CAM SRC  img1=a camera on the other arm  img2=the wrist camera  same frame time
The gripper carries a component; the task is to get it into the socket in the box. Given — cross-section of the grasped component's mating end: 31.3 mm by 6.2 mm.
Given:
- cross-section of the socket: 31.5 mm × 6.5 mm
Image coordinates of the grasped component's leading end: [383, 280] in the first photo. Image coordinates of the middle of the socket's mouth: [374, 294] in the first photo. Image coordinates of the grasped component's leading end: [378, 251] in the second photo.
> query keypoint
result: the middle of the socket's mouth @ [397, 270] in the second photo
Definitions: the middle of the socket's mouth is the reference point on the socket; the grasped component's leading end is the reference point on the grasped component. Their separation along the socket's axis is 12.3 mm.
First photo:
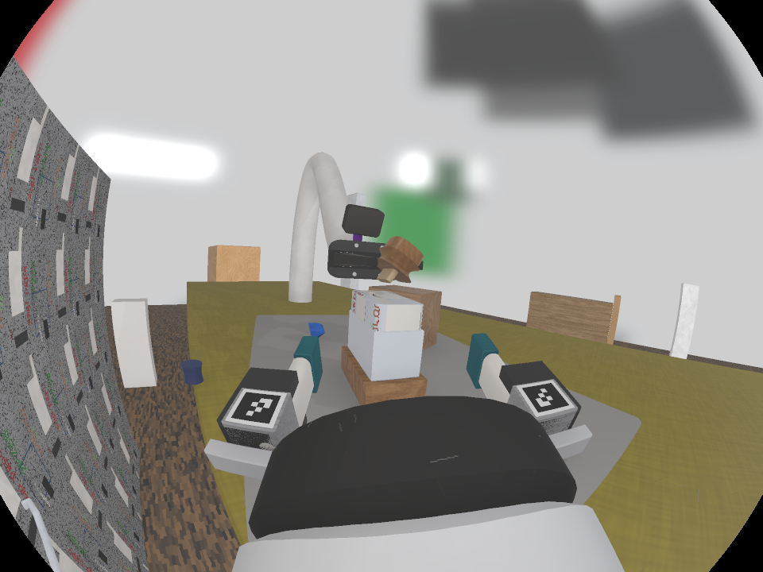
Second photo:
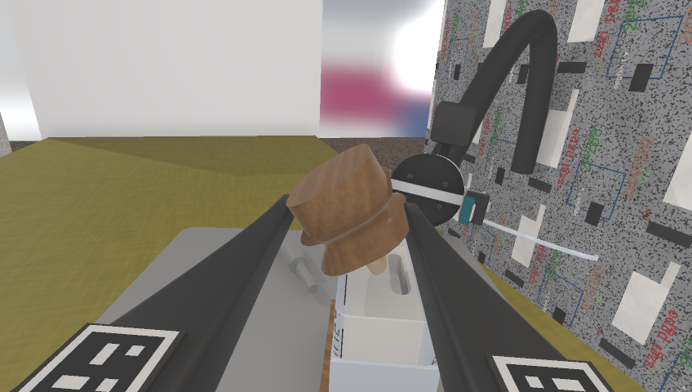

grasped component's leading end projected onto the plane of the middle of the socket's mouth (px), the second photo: [376, 277]
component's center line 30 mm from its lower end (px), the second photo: [339, 191]
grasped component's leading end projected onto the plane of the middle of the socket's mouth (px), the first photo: [382, 294]
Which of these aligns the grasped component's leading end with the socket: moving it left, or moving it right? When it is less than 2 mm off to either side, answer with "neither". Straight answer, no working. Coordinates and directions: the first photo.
left
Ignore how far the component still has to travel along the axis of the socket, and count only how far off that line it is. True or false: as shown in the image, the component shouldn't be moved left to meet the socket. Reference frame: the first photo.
False
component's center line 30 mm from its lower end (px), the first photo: [401, 255]
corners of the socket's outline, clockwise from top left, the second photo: [387, 251], [400, 252], [409, 293], [393, 291]
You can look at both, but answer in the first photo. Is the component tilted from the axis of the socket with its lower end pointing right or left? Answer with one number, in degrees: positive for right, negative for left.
-31
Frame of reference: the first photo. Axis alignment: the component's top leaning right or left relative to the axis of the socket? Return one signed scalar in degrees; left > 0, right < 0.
-31
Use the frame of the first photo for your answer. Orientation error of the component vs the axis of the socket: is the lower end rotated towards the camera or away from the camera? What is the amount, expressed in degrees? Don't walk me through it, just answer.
towards, 15°
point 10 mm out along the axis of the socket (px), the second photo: [399, 249]
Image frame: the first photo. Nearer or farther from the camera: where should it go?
nearer
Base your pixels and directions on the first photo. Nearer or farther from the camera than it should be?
farther
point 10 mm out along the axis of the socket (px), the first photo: [375, 283]
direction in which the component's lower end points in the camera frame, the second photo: [0.51, 0.80, 0.31]
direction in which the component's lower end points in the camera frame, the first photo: [-0.57, 0.81, -0.14]
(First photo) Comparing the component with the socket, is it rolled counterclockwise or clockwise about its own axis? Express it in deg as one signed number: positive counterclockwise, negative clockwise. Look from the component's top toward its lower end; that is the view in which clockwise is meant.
-2
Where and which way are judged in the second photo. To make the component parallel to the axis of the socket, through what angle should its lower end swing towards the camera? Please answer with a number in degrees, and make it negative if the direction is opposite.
8
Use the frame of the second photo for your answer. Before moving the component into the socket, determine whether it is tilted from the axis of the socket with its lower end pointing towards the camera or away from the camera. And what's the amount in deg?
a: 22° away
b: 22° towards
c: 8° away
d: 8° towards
c
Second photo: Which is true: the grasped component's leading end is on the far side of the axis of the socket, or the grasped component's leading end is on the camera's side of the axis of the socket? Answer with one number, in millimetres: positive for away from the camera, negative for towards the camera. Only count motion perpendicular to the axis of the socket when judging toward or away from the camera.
-7.8
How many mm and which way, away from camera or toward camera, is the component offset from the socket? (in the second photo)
7.8 mm toward the camera.
